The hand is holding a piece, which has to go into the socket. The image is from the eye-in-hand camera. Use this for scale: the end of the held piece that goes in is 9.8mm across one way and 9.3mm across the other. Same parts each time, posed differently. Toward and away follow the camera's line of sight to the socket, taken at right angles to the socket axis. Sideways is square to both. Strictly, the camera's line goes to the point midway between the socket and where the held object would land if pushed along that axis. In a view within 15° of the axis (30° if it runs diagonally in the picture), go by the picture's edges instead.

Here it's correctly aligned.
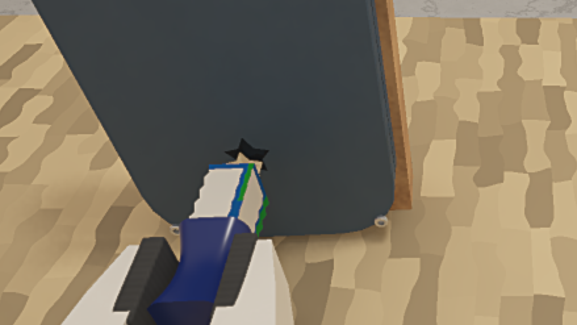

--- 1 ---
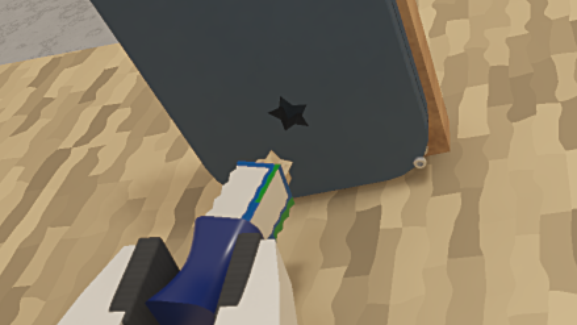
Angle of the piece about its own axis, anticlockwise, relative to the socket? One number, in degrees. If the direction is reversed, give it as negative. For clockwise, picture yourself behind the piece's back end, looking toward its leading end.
-10

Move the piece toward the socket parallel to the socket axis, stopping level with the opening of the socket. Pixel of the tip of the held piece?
(291, 110)

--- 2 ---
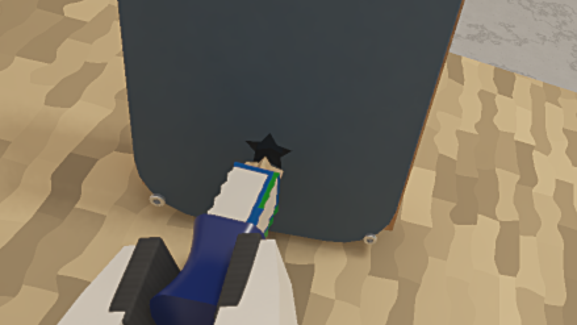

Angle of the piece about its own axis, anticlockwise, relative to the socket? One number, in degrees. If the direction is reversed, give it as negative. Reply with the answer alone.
2

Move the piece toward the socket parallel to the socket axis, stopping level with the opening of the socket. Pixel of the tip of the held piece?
(268, 159)

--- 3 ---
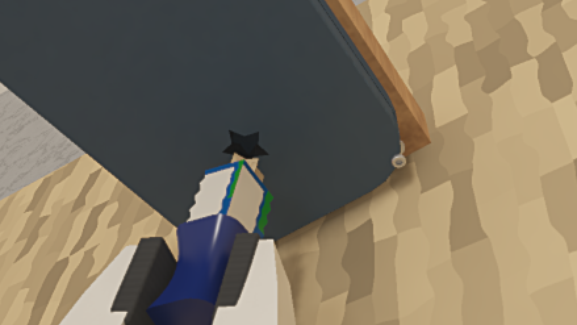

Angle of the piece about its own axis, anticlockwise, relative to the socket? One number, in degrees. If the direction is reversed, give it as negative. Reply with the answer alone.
-8

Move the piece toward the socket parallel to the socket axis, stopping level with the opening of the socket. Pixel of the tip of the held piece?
(247, 155)
